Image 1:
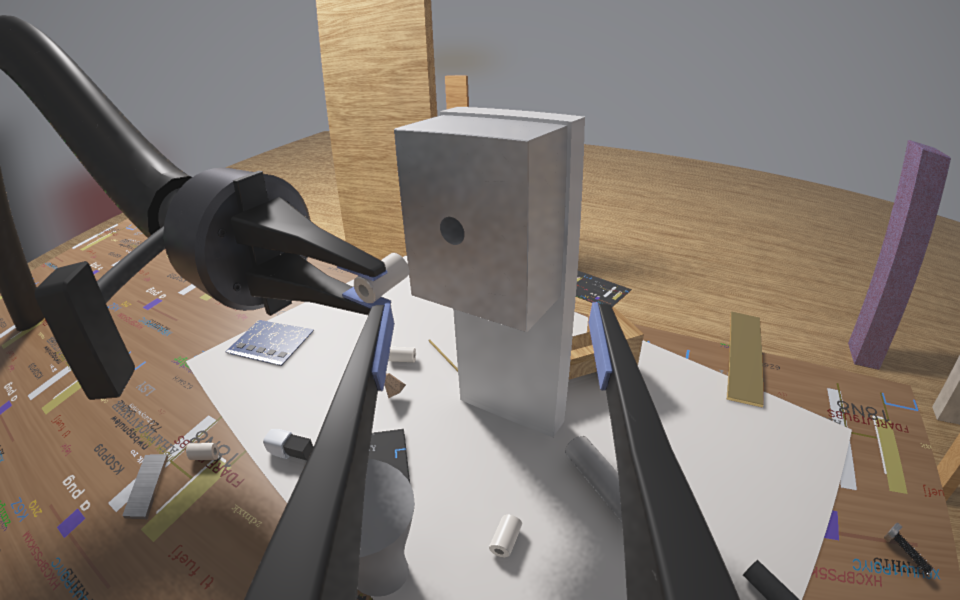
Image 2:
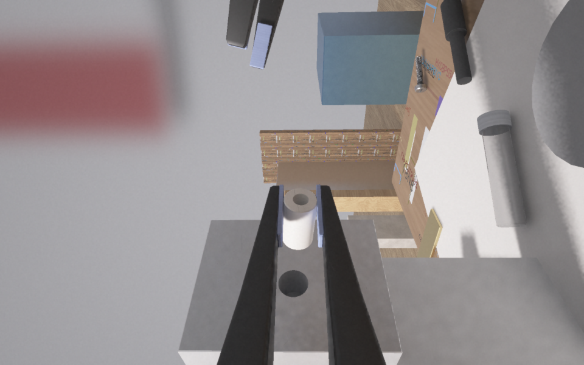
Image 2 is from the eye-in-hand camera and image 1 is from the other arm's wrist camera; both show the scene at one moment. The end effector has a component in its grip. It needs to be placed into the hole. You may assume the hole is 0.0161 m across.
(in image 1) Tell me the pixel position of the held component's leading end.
(398, 266)

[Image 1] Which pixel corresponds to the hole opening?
(452, 230)

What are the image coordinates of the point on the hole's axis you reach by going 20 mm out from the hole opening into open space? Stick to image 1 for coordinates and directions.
(428, 244)

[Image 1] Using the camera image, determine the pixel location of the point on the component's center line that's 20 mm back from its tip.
(369, 286)

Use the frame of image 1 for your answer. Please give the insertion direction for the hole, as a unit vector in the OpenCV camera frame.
[0.54, -0.45, 0.71]

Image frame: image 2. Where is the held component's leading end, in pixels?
(297, 237)

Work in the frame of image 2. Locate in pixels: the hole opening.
(293, 283)

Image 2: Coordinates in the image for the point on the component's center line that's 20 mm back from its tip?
(300, 206)

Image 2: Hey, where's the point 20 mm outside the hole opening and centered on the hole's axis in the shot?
(292, 261)

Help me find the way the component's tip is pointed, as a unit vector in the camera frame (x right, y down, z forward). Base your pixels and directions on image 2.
[-0.04, 0.73, 0.68]

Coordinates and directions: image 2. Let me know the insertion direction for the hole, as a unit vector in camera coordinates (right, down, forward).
[0.02, 0.74, 0.67]

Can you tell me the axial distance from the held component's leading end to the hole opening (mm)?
41.4 mm

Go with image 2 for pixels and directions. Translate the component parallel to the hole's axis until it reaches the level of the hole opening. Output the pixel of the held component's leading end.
(298, 286)

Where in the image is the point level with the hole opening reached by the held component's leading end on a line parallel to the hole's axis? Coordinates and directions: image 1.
(449, 234)

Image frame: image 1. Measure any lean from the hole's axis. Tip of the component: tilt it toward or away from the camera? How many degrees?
Away, 2°

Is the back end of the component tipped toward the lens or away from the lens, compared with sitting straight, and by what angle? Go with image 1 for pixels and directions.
Away from the lens, 2°

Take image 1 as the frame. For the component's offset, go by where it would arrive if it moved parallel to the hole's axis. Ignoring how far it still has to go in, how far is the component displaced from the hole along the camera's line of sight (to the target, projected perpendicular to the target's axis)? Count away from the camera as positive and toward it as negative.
+3.2 mm

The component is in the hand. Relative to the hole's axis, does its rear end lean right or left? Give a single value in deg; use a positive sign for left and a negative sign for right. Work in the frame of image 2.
-4

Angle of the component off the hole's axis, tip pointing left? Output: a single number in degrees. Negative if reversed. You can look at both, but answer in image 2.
4
